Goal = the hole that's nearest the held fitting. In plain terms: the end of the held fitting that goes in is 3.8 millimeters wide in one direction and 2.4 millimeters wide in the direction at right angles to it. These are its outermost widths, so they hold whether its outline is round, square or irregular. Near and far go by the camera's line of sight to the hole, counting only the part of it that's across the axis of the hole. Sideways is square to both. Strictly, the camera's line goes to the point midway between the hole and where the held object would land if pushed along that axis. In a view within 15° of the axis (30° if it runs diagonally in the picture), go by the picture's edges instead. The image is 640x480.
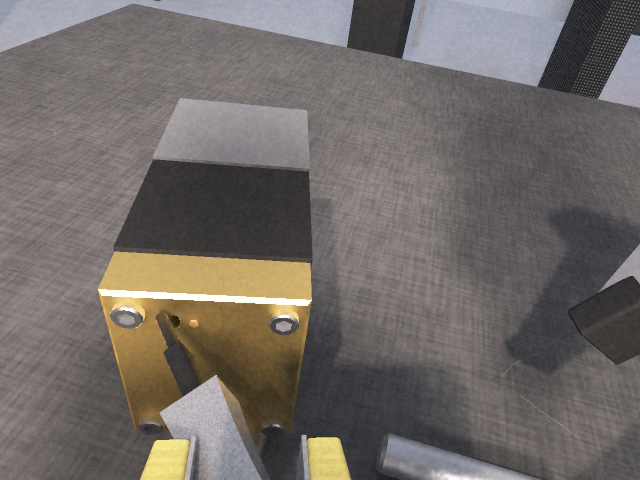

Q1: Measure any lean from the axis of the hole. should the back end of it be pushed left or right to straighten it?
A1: left
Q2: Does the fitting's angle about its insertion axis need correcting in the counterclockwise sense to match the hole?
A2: No.
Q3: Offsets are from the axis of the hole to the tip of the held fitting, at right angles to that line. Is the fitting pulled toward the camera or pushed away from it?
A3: pulled
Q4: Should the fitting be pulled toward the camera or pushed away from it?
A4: pushed
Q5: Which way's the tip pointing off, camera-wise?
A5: Away from the camera.
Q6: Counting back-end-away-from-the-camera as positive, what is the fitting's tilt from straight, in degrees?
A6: -12 degrees
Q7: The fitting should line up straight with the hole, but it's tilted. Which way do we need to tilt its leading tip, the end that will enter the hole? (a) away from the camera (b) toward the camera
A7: b
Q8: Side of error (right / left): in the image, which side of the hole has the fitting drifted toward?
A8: Left
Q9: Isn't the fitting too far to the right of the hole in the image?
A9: No
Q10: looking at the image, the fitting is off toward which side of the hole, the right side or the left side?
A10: the left side
